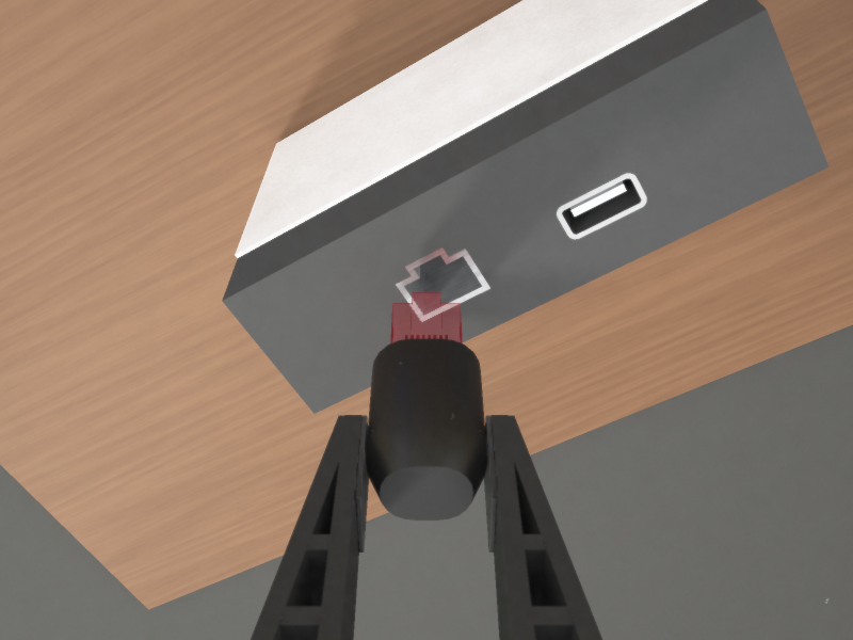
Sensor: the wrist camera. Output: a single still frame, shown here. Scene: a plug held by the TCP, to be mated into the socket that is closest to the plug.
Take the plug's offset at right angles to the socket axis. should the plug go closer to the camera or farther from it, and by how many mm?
closer to the camera, 2.6 mm

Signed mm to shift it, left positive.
-2.9 mm

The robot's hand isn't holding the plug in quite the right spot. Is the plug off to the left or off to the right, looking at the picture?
It's off to the left.

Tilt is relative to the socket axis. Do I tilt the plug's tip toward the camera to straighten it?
No.

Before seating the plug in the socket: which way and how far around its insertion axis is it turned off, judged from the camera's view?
clockwise 31°

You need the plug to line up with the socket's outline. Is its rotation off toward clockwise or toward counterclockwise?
It's off toward clockwise.
